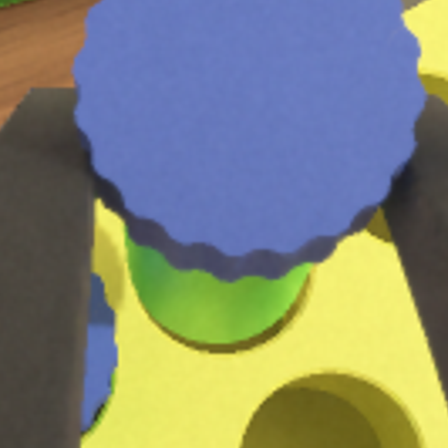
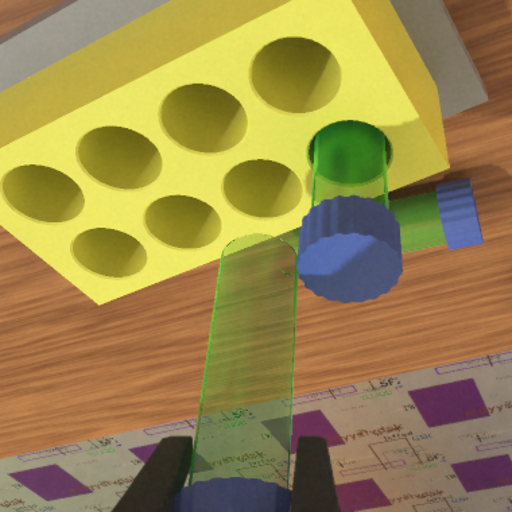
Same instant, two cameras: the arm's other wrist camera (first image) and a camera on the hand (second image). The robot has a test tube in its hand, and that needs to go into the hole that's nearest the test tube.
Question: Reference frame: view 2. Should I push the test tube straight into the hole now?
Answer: No. Move the test tube 1.4 mm left and 2.8 mm away from the camera. Then push it straight in.
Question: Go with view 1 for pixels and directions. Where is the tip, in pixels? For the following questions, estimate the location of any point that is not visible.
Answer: (216, 255)
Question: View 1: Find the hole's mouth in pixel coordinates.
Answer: (221, 262)
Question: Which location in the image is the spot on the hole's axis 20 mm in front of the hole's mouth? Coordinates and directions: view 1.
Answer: (231, 238)
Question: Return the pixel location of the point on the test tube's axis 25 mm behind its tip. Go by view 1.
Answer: (224, 209)
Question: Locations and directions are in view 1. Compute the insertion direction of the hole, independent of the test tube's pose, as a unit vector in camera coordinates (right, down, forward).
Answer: [0.00, 0.20, 0.98]
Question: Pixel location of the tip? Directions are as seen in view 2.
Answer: (260, 257)
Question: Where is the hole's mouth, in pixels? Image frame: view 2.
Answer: (263, 190)
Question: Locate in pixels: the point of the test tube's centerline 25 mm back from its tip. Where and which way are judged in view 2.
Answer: (251, 348)
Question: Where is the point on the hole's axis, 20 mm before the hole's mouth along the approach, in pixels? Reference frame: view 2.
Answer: (255, 246)
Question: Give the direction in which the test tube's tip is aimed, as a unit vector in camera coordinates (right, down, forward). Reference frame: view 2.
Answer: [-0.03, -0.70, 0.72]
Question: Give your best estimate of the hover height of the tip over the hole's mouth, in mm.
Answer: 25.8
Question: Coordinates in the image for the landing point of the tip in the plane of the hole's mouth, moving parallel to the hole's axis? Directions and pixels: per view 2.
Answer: (269, 183)
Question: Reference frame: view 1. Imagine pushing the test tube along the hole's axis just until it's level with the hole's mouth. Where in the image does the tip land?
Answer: (205, 284)
